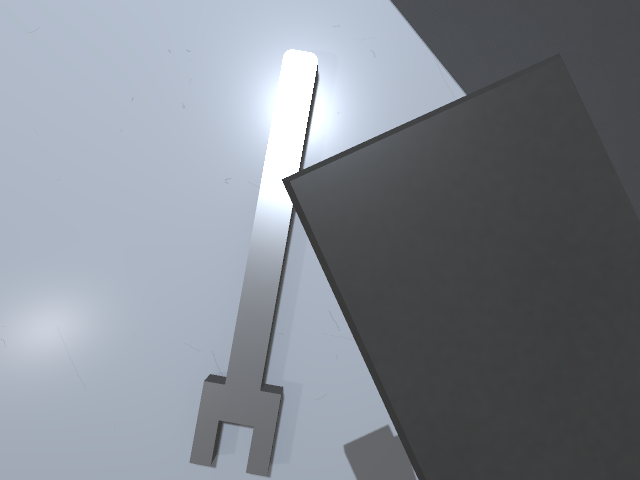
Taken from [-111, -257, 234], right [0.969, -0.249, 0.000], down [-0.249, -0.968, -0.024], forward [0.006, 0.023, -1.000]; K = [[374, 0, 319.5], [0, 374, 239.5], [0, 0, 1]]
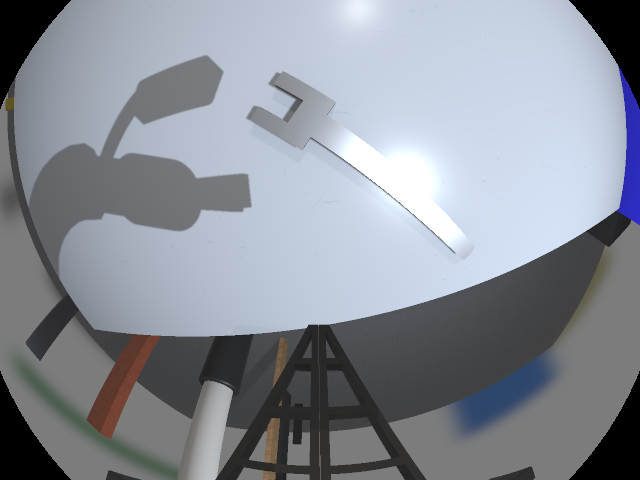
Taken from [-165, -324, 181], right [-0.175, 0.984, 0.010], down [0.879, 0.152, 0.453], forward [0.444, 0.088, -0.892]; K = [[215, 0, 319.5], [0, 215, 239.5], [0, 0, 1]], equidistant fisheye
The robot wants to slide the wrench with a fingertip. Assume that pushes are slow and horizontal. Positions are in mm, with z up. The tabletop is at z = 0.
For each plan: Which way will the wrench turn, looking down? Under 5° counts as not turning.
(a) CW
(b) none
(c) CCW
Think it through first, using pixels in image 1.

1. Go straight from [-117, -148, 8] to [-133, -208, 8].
Center of mass: [263, 276]
Path: [266, 78] to [265, 179]
The line of the push goes through the center of mass.
That leaves almost no lever to turn it.
Answer: b
